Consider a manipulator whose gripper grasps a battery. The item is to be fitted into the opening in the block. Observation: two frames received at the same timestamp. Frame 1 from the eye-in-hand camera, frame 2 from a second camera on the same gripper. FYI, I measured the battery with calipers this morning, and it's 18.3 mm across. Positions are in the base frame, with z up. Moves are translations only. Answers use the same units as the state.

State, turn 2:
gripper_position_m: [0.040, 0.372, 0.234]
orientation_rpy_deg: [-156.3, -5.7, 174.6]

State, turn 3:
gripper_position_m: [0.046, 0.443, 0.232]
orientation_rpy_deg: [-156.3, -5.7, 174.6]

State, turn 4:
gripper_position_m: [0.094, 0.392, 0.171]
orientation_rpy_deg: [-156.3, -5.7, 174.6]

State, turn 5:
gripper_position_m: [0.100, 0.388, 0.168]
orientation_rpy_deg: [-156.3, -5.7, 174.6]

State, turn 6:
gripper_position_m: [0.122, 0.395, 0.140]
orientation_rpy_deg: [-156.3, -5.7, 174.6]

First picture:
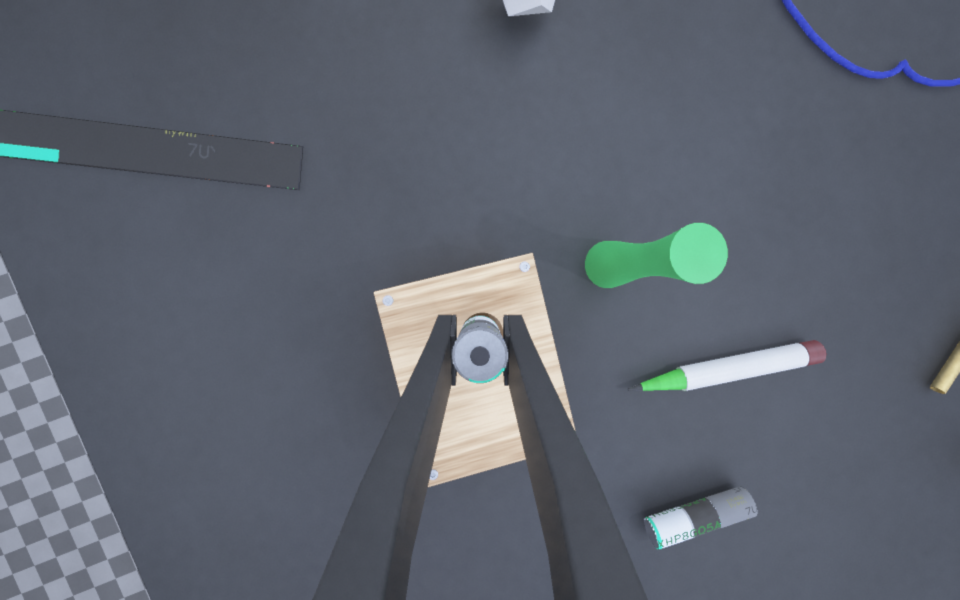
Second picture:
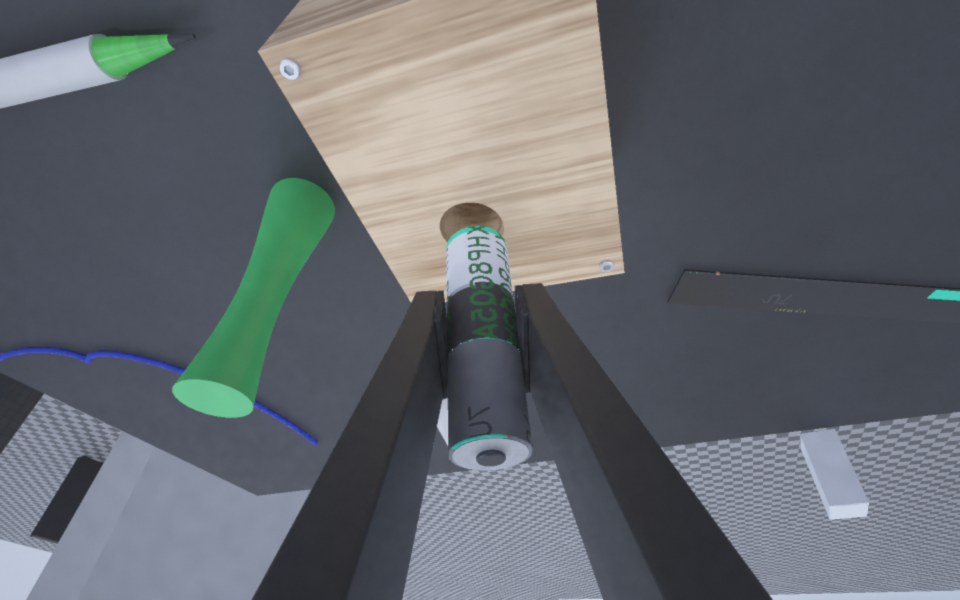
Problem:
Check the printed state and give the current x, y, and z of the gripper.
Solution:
[0.122, 0.395, 0.140]
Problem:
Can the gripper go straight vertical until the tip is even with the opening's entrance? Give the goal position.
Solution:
[0.122, 0.395, 0.131]
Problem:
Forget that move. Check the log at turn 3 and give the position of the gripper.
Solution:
[0.046, 0.443, 0.232]
